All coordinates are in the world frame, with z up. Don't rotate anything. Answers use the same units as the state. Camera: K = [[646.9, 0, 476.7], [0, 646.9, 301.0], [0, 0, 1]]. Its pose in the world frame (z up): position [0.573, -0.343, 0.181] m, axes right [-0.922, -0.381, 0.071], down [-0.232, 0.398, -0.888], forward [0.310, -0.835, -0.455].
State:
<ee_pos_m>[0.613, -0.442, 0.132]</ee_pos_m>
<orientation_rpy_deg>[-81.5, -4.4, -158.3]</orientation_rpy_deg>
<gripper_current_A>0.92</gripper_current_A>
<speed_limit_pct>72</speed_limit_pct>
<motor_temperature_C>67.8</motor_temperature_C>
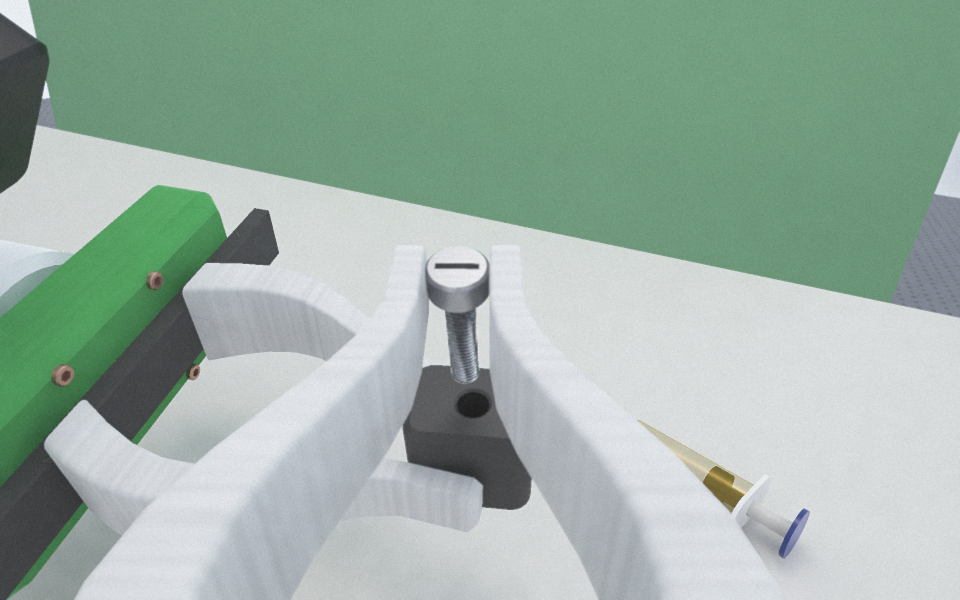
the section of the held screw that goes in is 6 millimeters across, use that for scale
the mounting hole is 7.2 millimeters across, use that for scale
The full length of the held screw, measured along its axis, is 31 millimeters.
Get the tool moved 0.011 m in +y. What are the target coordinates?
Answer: [0.613, -0.431, 0.132]
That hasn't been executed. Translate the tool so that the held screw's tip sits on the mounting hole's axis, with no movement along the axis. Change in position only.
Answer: [-0.001, -0.001, 0.000]
